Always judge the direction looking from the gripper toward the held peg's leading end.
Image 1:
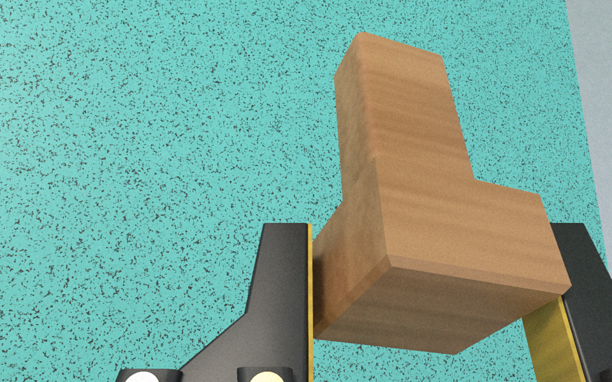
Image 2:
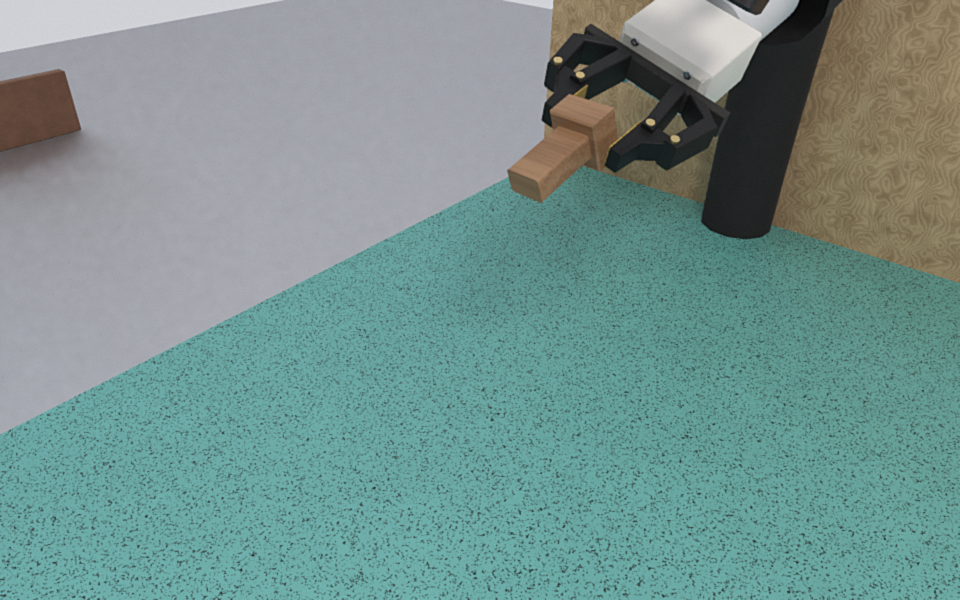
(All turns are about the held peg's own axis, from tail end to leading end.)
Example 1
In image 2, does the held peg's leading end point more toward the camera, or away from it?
Toward

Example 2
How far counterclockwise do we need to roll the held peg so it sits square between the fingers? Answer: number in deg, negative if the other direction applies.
20.0

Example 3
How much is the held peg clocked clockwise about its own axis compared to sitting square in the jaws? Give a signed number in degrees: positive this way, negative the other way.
20.0
